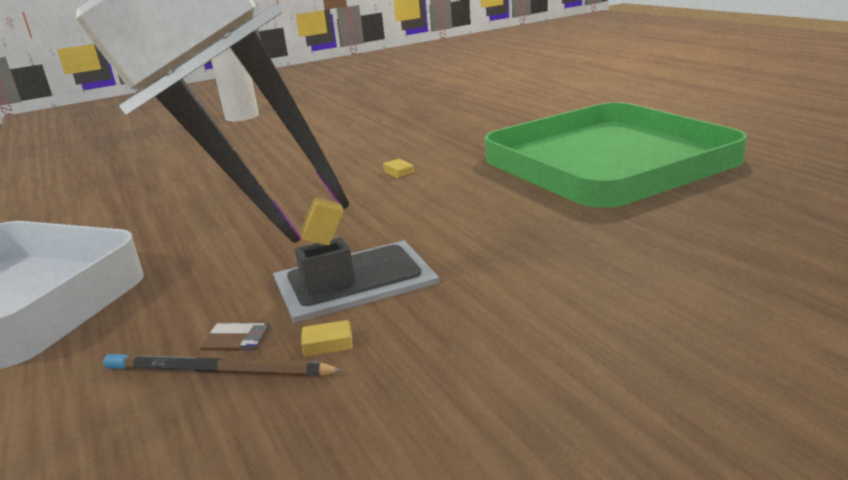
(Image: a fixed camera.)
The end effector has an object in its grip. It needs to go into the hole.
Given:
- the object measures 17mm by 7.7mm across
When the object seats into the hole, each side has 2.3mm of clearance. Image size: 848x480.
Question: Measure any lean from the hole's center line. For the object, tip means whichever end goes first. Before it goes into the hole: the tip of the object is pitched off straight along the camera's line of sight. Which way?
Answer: Away from the lens

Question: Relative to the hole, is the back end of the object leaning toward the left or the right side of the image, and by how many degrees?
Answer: Toward the right side, 28 degrees

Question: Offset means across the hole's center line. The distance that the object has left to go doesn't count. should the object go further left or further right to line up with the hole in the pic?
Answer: further right

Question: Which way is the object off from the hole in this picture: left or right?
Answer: left

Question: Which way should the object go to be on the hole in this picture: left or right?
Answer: right
